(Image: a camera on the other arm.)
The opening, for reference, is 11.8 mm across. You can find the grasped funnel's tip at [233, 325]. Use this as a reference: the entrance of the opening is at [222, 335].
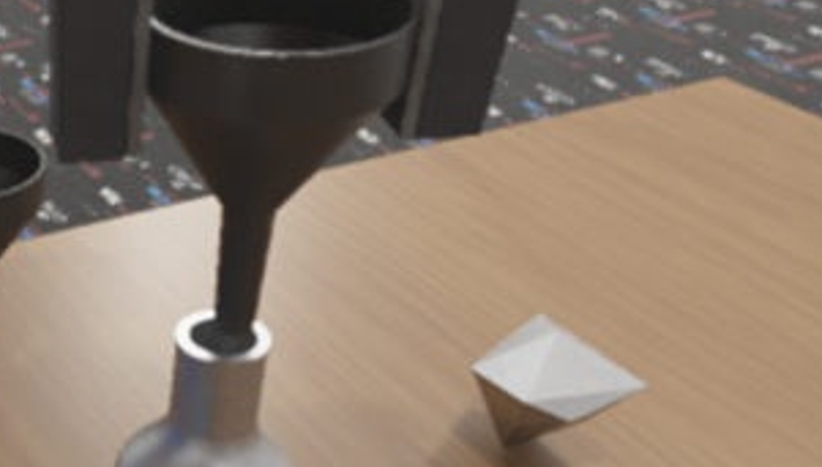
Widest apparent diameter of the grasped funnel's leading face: 43 px
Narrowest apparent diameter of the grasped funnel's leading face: 22 px
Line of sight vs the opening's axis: 56°
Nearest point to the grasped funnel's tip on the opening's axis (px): [224, 325]
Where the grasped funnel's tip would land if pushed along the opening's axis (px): [232, 335]
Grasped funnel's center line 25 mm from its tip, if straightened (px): [251, 191]
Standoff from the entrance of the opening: 2 mm
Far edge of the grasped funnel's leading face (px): [234, 314]
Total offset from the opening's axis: 1 mm
